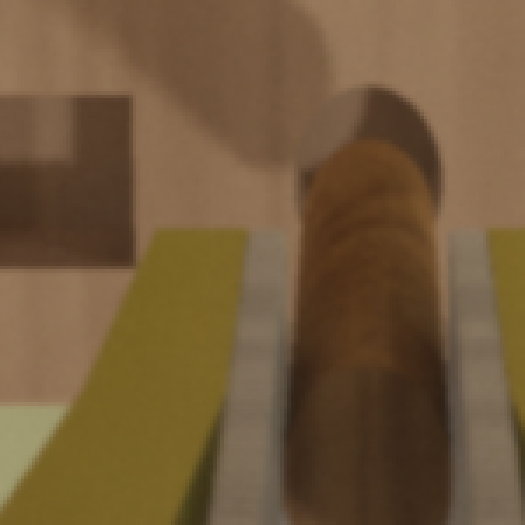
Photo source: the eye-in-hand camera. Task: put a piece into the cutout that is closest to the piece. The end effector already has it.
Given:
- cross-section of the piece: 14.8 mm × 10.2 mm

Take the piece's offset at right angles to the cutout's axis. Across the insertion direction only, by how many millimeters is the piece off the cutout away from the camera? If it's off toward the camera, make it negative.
-1.0 mm
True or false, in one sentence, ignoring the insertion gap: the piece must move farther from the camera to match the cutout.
True, it must move farther from the camera.
